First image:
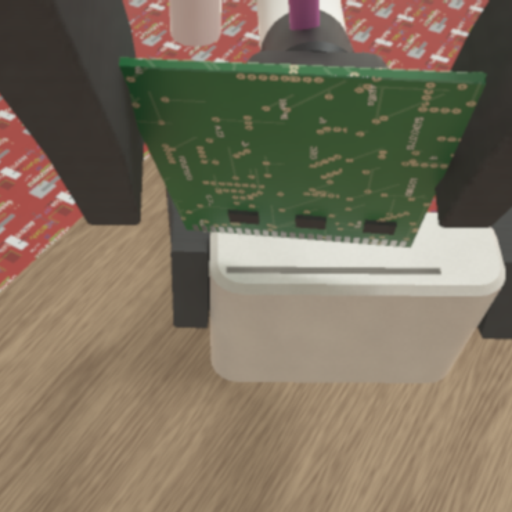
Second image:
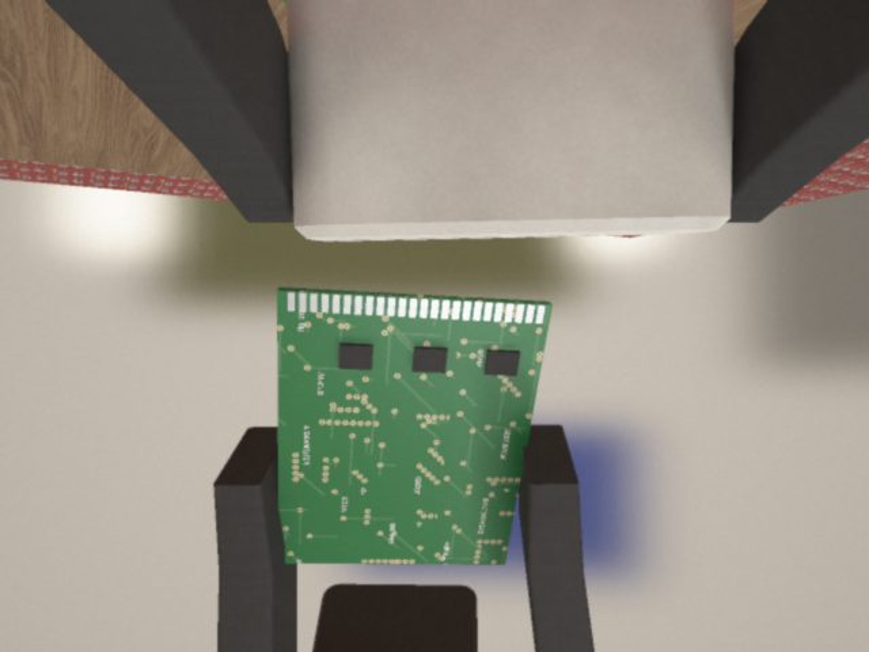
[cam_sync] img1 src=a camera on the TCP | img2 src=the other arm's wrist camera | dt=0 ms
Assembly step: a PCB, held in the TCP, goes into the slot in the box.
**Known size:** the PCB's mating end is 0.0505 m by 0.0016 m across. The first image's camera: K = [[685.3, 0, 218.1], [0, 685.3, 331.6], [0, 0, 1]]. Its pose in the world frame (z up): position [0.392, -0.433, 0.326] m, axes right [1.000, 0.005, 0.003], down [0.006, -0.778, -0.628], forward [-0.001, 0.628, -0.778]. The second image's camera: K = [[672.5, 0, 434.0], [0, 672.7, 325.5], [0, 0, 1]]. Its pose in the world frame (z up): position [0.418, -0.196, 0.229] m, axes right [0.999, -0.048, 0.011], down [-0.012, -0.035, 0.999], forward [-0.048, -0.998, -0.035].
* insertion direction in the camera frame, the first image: [0.00, 0.52, 0.85]
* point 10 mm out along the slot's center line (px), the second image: [471, 292]
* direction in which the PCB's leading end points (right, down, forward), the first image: [0.12, 0.21, 0.97]
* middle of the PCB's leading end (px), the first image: [296, 235]
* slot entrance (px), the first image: [333, 270]

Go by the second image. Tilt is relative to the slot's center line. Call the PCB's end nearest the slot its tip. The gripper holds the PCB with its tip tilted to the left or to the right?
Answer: The tip is tilted to the right.

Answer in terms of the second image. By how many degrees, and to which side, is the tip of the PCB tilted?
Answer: 7° to the right
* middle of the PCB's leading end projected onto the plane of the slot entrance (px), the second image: [416, 238]
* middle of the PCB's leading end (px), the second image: [417, 295]

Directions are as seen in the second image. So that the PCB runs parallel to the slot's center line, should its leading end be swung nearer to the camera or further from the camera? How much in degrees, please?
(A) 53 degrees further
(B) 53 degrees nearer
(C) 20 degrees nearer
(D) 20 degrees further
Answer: D
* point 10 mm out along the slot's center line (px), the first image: [340, 244]

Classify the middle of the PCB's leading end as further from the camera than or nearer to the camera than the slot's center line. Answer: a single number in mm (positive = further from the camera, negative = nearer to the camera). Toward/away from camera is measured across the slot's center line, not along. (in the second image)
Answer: -1.6

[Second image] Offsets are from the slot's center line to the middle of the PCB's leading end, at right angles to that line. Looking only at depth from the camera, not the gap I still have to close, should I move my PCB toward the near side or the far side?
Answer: Toward the far side.
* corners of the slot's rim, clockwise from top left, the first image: [227, 266], [439, 267], [441, 274], [227, 273]
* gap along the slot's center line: 10.4 mm
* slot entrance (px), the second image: [470, 237]

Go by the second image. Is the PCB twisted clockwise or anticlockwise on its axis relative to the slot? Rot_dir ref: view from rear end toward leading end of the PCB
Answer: clockwise
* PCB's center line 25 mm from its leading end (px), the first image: [294, 190]
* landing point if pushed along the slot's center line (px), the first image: [292, 263]

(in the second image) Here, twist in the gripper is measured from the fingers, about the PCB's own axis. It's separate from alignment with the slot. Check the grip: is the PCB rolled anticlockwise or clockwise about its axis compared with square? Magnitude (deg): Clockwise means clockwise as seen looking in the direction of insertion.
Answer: clockwise, 7 degrees
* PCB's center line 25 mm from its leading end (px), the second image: [407, 411]

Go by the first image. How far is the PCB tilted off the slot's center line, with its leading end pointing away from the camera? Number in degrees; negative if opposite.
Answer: +20
